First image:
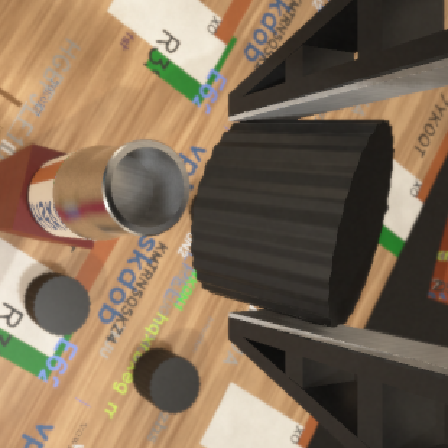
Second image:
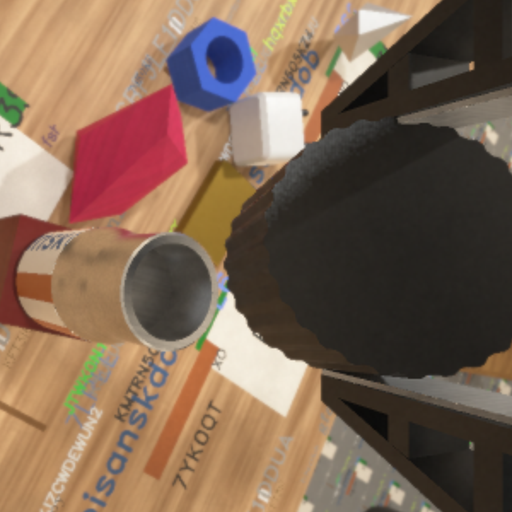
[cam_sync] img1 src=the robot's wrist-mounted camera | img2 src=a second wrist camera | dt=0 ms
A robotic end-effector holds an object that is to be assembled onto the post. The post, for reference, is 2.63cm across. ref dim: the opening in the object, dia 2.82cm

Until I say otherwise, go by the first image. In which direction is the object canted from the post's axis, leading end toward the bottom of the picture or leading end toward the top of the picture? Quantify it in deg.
12° up

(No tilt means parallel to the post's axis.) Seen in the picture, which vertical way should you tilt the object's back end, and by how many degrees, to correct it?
Up, 12°

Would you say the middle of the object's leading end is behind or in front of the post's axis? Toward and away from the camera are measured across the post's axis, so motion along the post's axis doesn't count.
in front

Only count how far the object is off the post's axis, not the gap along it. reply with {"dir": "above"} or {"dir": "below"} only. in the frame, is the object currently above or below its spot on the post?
{"dir": "below"}

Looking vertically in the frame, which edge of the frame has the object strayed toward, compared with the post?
The bottom edge

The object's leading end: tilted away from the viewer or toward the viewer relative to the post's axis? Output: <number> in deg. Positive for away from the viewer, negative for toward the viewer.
-27

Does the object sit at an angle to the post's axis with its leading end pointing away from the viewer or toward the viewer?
toward
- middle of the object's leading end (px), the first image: [233, 208]
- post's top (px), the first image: [148, 187]
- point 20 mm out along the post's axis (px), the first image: [200, 181]
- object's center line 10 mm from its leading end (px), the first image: [296, 218]
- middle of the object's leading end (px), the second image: [329, 265]
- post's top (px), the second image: [173, 291]
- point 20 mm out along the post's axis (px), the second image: [242, 299]
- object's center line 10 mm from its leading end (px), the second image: [363, 254]
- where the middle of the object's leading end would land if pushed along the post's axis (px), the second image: [187, 262]
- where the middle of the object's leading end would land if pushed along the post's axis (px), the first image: [134, 211]

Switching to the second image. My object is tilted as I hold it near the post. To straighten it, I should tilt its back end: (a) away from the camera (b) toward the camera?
a

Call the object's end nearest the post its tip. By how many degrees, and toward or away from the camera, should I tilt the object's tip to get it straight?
29 degrees, toward the camera.
